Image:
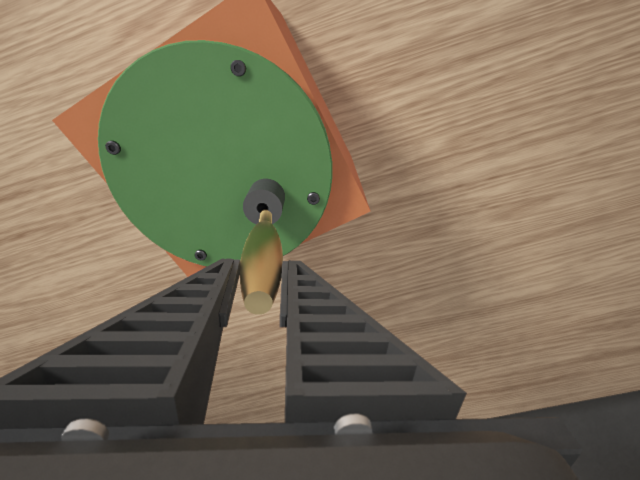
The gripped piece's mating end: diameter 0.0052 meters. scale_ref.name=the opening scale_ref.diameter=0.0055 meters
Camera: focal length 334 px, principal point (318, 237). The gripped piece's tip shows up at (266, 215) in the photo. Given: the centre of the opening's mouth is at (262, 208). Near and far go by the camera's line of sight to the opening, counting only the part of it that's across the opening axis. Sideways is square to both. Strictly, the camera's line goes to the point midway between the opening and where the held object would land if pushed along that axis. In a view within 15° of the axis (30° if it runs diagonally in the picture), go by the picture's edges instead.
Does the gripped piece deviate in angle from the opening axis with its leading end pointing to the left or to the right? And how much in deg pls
4 deg left

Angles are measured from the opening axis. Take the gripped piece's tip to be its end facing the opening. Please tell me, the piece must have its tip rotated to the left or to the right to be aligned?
To the right.

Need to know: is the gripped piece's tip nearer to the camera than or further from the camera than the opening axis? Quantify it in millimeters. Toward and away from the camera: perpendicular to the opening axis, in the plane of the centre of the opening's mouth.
3 mm nearer

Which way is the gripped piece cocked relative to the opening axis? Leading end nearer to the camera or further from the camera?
Further

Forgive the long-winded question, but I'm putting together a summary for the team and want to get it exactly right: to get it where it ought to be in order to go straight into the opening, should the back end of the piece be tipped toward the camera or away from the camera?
Away

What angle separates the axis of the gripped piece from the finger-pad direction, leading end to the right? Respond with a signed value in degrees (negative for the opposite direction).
-2
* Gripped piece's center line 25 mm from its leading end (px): (263, 239)
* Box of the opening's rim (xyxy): [256, 202, 268, 213]
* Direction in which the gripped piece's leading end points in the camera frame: [-0.11, -0.40, 0.91]
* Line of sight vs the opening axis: 25 deg
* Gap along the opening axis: 12 mm
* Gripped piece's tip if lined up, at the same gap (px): (258, 219)
